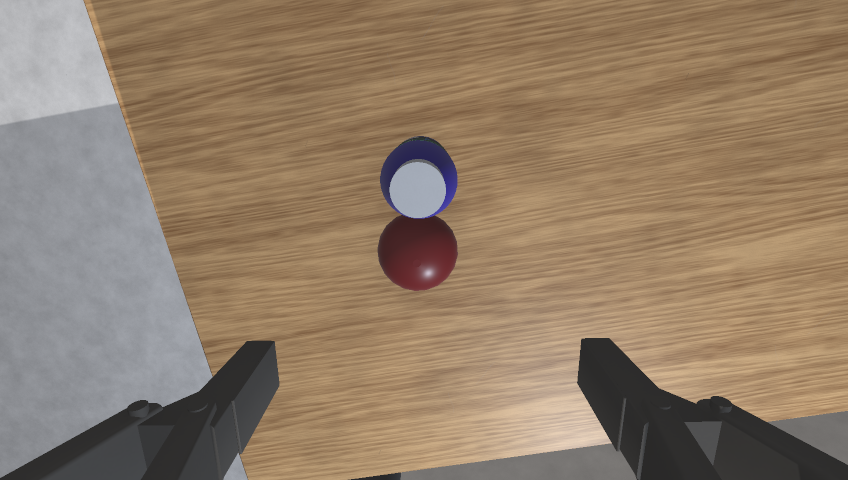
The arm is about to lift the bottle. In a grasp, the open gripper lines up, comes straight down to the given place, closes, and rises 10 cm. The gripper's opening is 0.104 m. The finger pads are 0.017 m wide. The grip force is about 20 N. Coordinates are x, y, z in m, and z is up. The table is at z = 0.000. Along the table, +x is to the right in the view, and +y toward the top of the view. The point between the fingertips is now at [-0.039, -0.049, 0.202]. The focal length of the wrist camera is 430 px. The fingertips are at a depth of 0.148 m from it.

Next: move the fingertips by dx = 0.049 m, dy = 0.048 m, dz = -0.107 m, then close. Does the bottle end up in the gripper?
No
